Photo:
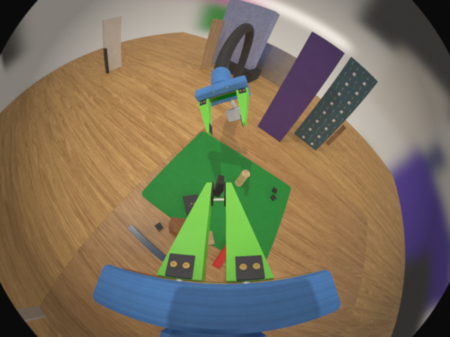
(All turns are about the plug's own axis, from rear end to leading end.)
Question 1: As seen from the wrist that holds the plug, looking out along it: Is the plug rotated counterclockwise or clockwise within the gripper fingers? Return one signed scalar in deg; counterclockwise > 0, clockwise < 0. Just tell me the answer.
-18

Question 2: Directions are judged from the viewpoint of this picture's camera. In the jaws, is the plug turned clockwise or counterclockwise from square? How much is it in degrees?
clockwise, 18°

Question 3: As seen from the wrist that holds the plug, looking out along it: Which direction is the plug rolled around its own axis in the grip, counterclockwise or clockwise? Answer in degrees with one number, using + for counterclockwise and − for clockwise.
-18

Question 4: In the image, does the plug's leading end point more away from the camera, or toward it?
away

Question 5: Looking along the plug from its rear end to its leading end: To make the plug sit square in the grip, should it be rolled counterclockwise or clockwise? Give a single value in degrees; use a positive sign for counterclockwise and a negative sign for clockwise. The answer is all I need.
+18
